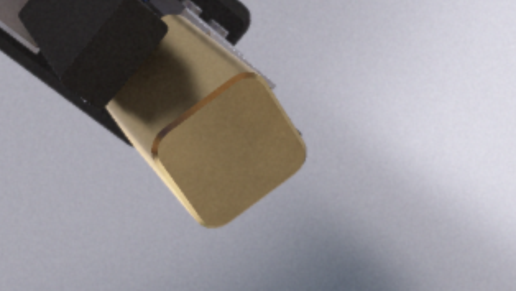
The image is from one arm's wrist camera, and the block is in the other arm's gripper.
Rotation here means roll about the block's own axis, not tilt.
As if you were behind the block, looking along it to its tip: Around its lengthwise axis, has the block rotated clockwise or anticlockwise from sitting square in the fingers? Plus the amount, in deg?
anticlockwise, 15°
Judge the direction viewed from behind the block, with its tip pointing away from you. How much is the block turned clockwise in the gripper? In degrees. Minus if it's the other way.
-15
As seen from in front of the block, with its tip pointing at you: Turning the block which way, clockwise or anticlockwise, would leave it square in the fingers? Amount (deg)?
anticlockwise, 15°
